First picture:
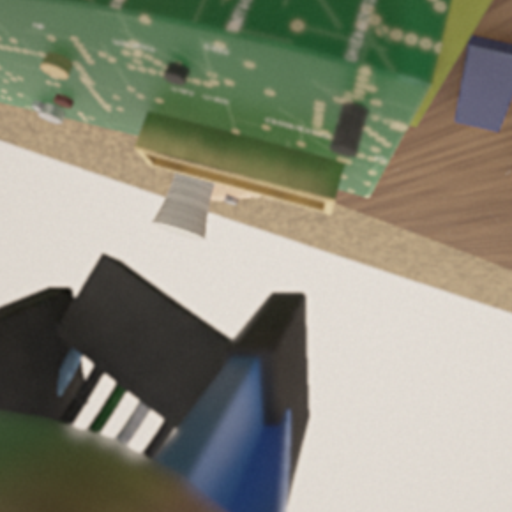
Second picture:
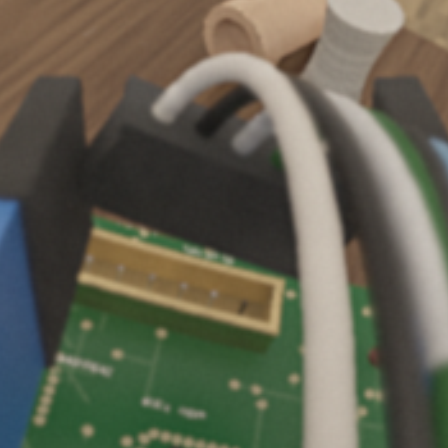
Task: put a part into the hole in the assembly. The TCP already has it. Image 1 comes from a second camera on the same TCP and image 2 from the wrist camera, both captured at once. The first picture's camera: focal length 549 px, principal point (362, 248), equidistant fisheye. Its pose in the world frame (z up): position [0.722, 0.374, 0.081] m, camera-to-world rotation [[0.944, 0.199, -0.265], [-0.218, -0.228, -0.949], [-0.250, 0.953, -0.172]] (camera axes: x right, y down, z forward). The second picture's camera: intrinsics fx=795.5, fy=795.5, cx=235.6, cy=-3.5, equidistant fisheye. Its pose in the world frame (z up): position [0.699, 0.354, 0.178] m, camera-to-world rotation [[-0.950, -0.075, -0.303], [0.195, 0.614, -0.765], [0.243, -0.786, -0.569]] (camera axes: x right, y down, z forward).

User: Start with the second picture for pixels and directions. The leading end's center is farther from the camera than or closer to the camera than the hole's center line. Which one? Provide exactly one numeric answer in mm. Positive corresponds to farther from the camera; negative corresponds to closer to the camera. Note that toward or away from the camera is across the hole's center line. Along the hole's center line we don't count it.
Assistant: -8
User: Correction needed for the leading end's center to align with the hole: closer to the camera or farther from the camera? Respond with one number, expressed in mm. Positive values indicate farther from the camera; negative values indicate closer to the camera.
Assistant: 8
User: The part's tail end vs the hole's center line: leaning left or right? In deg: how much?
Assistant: 17 degrees right
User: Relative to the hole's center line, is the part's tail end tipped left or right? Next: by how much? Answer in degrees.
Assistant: 17 degrees right
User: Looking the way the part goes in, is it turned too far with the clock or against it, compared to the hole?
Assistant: Against it
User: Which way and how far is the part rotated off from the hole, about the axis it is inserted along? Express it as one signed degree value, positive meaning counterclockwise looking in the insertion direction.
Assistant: +8°
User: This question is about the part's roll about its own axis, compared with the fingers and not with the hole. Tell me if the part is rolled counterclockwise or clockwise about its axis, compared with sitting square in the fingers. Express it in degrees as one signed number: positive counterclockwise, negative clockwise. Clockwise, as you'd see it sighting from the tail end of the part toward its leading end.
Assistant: 0
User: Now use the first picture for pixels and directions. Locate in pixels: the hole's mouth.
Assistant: (234, 182)
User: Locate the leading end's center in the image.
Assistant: (186, 309)
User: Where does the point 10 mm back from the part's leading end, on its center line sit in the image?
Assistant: (158, 353)
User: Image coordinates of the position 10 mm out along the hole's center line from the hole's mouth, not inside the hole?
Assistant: (219, 227)
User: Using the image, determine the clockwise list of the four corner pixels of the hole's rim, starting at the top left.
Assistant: (142, 152), (326, 201), (323, 211), (153, 165)
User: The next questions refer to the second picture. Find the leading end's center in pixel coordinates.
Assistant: (193, 223)
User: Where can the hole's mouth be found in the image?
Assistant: (169, 276)
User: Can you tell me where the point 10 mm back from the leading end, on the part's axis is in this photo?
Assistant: (227, 188)
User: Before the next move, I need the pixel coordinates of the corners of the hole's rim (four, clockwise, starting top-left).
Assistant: (72, 227), (275, 284), (269, 324), (58, 265)
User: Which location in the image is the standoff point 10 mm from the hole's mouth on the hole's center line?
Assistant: (179, 246)
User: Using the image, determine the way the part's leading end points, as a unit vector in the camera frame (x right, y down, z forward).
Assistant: [-0.52, 0.68, 0.51]
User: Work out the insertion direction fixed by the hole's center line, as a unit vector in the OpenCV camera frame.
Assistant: [-0.24, 0.79, 0.57]
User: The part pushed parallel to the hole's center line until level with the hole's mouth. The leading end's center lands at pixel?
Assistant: (161, 314)
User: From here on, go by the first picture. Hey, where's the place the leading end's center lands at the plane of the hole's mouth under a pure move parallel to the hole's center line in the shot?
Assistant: (227, 170)
